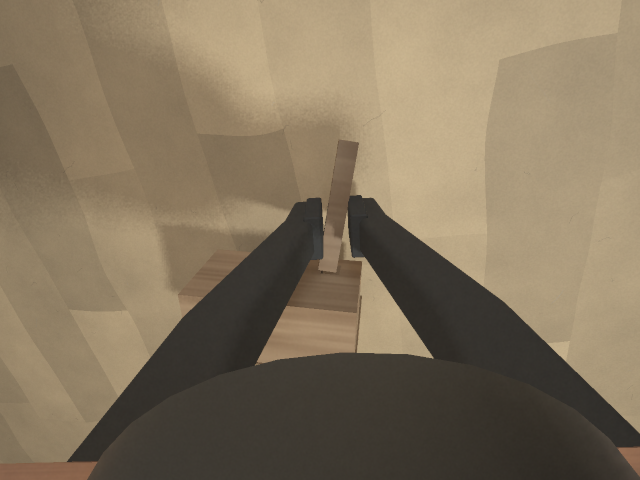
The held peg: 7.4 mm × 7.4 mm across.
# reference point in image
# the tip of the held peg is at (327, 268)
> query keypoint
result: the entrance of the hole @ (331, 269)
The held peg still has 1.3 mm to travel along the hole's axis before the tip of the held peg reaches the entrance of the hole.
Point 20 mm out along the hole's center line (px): (332, 225)
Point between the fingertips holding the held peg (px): (335, 215)
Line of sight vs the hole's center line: 59°
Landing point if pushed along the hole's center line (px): (327, 270)
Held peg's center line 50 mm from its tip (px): (347, 145)

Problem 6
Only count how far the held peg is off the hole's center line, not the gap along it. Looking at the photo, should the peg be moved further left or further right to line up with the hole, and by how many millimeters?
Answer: Further right, 1.7 mm

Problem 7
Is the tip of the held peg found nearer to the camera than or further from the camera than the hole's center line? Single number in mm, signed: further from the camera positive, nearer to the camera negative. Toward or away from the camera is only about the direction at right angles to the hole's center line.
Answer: -1.1

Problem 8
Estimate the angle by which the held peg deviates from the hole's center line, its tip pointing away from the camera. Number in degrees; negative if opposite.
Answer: -10

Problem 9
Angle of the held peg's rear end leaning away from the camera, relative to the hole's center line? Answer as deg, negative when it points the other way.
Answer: 10
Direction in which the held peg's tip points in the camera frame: [-0.15, 0.95, 0.28]

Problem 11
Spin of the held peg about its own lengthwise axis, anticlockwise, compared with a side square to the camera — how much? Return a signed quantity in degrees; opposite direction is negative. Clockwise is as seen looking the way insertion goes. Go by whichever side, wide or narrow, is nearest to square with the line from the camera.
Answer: 4

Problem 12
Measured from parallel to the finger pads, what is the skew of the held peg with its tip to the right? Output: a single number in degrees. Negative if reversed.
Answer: -12
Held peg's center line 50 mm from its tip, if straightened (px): (329, 146)

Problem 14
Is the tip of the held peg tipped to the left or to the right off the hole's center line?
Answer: Left

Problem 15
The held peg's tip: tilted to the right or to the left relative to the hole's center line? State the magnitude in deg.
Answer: Left, 8°
